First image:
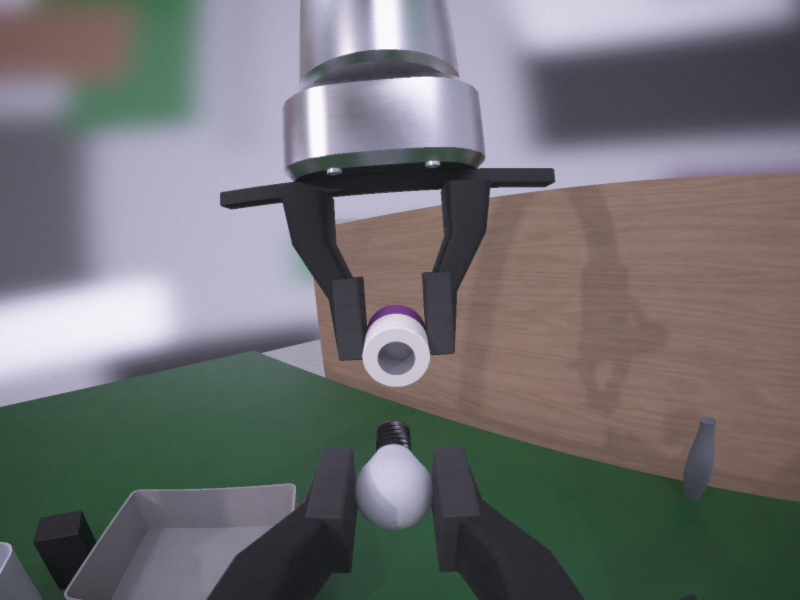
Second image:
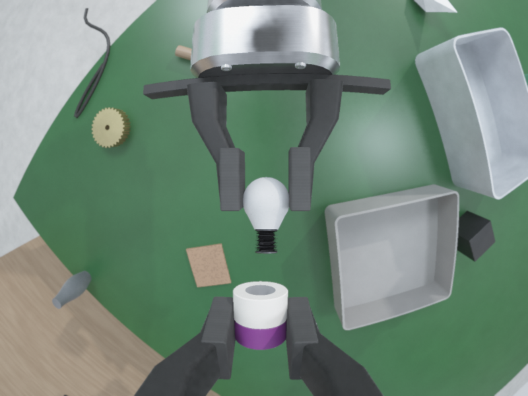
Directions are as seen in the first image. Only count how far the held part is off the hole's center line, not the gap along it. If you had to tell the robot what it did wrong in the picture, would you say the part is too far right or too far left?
I'd say it's too far left.
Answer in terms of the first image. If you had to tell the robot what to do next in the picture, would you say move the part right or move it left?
I'd say move it right.
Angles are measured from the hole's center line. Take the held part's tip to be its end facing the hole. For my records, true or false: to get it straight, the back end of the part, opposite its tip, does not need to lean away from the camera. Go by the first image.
True
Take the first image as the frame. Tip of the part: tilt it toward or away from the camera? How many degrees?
Away, 9°
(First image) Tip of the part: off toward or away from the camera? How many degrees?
Toward, 9°
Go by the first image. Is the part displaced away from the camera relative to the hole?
Yes
